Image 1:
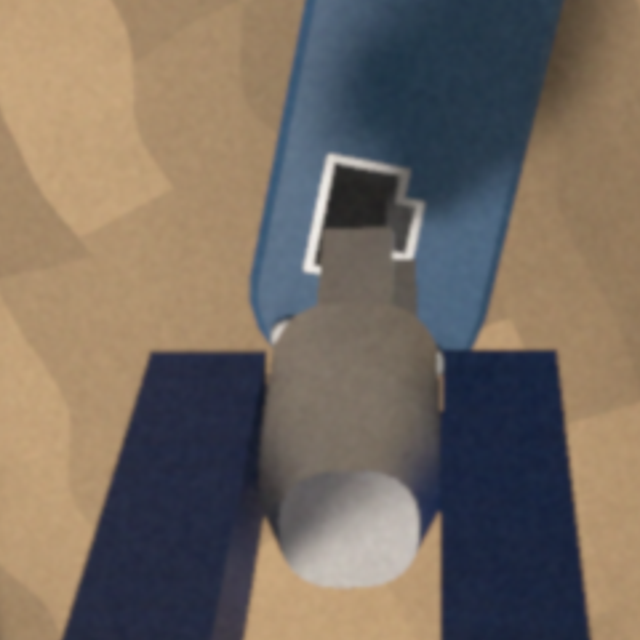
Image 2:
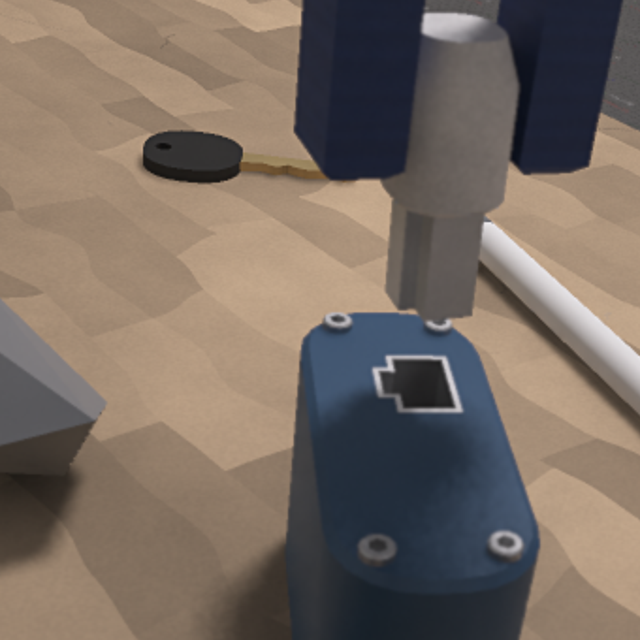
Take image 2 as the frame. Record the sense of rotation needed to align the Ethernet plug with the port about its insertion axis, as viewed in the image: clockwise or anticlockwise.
clockwise
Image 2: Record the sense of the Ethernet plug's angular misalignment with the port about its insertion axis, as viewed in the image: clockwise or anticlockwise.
anticlockwise
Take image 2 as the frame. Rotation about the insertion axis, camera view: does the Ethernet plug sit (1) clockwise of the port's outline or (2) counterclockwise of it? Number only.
2
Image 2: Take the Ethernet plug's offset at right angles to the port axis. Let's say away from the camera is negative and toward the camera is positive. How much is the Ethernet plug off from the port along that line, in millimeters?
+1.2 mm
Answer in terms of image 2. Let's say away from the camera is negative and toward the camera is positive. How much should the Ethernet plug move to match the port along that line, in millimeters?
-1.2 mm
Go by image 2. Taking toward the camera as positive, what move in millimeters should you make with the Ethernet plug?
-1.2 mm
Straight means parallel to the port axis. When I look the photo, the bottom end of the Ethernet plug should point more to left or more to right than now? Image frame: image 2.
left
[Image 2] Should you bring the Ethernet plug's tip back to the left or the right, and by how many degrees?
The left, 2°
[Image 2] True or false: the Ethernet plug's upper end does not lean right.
true
